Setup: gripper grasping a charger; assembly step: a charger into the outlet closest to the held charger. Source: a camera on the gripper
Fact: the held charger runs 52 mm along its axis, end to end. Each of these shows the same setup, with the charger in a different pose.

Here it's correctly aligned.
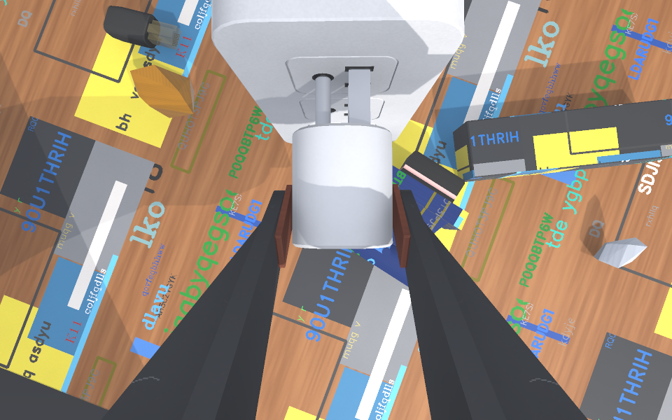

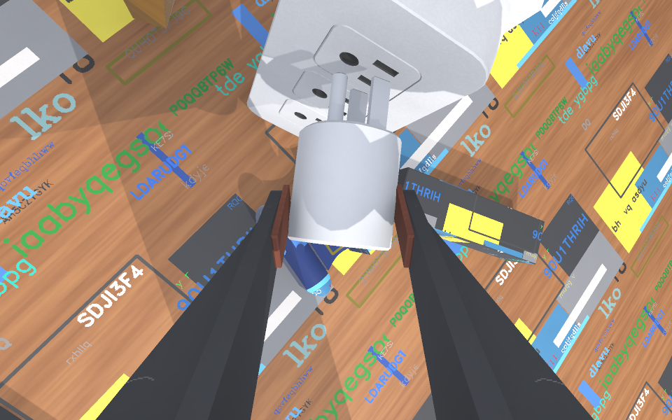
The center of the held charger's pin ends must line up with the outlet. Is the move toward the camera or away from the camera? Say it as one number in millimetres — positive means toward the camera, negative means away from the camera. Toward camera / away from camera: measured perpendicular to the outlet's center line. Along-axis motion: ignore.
-5
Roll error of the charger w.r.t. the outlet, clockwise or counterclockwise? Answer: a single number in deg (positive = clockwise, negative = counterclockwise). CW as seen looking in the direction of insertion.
+10
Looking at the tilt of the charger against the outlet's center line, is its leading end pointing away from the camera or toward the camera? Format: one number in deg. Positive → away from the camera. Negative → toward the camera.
-3
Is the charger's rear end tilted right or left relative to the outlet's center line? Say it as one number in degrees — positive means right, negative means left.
+16
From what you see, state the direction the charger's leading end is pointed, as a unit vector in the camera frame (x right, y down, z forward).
[0.11, -0.99, 0.07]

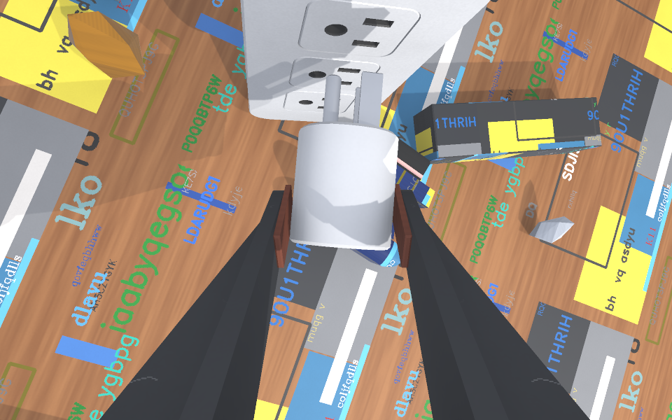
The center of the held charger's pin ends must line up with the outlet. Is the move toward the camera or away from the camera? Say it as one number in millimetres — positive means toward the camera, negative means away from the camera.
+5
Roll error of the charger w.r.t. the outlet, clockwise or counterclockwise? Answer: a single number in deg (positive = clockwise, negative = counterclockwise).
-7
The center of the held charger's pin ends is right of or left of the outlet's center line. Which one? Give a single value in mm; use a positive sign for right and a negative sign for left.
-1
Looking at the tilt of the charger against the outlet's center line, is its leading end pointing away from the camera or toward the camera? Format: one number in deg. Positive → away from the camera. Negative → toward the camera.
+1
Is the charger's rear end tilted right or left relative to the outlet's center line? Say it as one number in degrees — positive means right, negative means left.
-5
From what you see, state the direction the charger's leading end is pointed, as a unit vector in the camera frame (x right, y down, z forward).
[0.08, -1.00, 0.05]
